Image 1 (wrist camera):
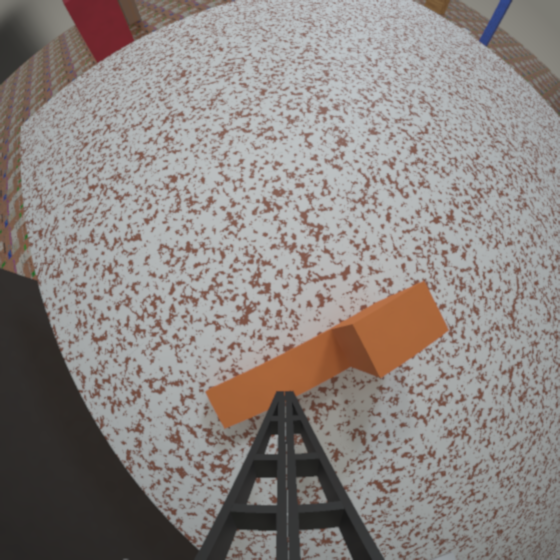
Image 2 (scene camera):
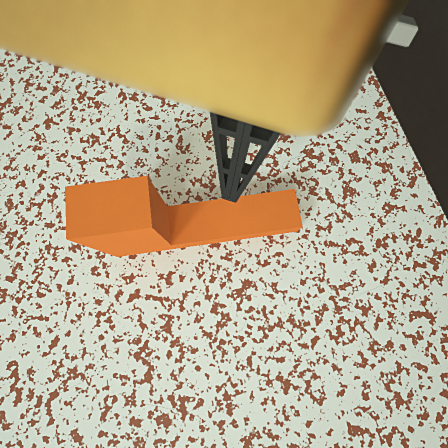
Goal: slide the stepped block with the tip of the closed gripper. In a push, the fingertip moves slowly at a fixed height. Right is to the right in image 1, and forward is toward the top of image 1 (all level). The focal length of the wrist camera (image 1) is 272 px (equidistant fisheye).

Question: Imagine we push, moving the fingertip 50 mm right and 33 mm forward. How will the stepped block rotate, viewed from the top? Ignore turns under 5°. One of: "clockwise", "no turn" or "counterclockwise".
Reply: no turn
